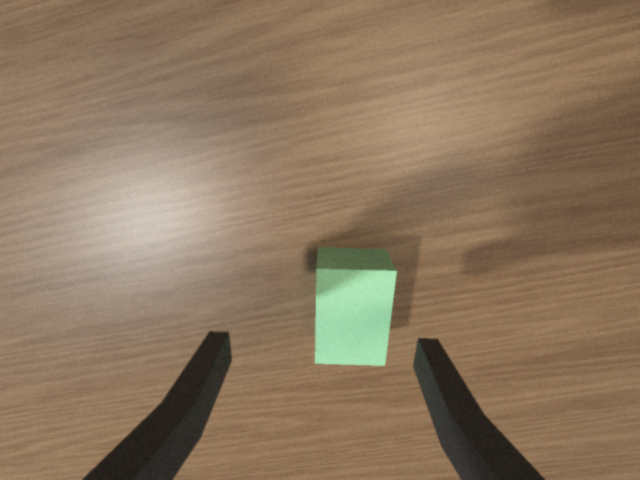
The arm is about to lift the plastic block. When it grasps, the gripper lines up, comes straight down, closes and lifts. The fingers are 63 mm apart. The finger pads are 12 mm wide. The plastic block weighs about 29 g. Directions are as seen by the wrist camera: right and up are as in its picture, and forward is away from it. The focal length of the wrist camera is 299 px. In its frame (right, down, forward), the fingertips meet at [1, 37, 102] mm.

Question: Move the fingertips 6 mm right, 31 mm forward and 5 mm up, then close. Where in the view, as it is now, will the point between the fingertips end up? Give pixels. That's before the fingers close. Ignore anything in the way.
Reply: [335, 312]

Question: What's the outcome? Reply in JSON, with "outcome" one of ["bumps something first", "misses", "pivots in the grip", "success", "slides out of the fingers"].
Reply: {"outcome": "success"}

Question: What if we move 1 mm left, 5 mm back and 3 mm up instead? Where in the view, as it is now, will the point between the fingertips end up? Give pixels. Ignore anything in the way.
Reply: [320, 346]

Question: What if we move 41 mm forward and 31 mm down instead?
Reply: [321, 382]

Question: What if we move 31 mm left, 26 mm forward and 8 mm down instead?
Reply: [249, 345]

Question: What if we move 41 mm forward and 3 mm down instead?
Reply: [321, 323]
